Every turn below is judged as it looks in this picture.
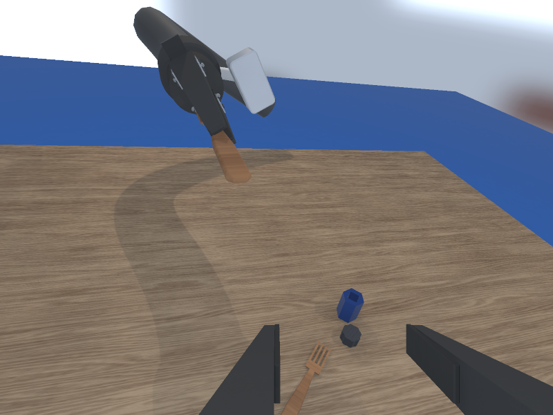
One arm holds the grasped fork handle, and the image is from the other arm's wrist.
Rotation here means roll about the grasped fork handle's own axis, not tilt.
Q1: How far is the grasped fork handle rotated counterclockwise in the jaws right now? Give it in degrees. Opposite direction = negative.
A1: -29

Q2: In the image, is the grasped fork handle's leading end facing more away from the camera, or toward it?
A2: Toward
